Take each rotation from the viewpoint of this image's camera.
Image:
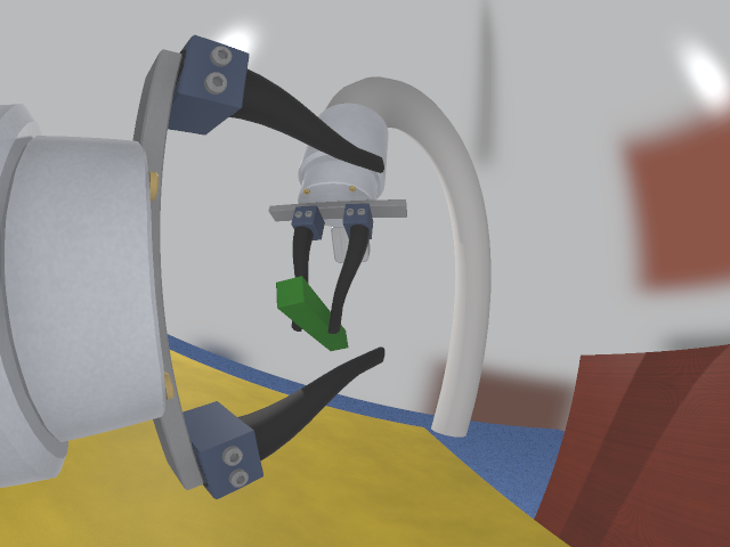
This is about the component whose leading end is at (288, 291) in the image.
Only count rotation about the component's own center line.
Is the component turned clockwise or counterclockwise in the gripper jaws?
Counterclockwise
